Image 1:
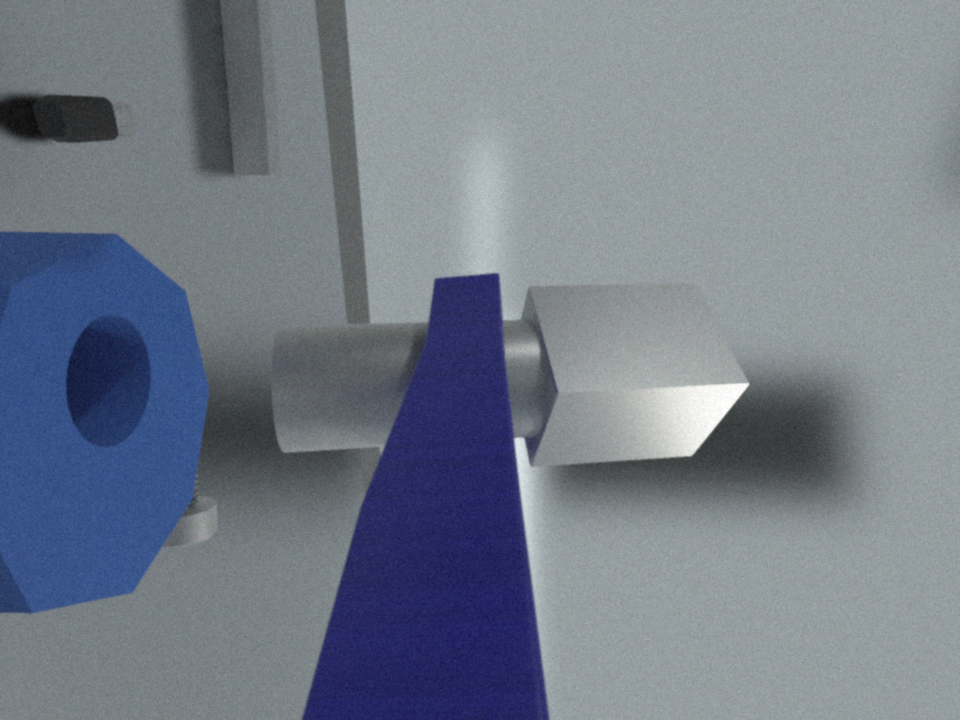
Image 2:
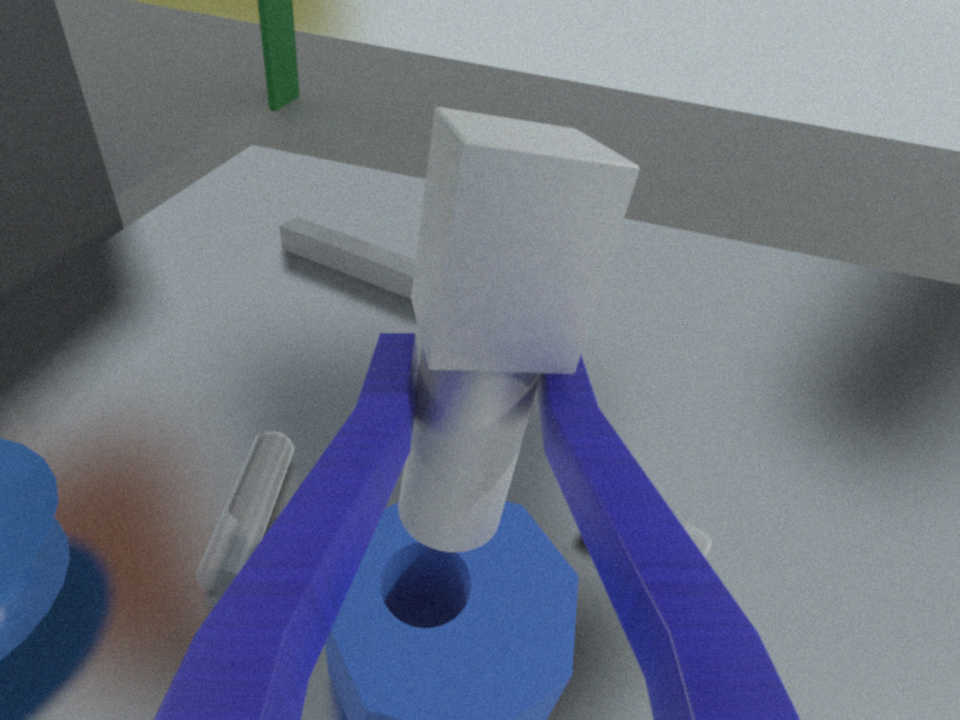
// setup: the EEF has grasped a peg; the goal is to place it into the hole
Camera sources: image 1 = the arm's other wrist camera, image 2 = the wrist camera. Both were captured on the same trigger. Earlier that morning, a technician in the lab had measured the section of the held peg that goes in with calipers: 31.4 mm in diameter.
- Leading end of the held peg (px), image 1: (284, 388)
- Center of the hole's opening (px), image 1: (113, 380)
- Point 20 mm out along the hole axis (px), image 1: (197, 382)
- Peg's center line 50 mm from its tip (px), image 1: (481, 380)
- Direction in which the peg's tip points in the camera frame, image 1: [-0.99, 0.04, -0.16]
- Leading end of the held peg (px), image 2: (449, 510)
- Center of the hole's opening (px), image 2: (426, 582)
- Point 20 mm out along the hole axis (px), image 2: (430, 551)
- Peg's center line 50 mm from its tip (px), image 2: (477, 376)
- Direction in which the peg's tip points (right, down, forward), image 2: [-0.17, 0.84, 0.51]
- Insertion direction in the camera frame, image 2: [-0.12, 0.76, 0.64]
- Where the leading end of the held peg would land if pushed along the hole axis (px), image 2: (439, 575)
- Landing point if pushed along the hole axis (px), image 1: (125, 386)
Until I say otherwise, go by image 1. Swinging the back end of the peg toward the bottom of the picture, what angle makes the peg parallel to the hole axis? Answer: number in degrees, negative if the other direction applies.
4
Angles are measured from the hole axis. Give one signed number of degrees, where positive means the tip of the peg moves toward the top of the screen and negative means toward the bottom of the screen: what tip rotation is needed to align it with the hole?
4
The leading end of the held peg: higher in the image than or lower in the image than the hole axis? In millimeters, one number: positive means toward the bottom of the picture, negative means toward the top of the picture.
1
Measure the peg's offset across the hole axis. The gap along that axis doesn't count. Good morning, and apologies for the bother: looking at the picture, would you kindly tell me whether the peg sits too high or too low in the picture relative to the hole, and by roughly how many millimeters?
Too low, by 1 mm
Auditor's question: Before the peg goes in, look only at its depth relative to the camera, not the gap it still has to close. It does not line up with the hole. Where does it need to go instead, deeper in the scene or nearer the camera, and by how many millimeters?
Nearer the camera, 5 mm
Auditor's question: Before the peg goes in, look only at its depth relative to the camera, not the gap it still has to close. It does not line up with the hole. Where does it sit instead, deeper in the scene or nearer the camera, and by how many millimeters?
Deeper in the scene, 5 mm
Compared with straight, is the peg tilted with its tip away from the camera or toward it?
It's tilted with its tip toward the camera.
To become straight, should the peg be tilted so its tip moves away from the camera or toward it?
It should be tilted so its tip moves away from the camera.
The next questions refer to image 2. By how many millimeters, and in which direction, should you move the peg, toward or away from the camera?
3 mm toward the camera
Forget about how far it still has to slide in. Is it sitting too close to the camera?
No
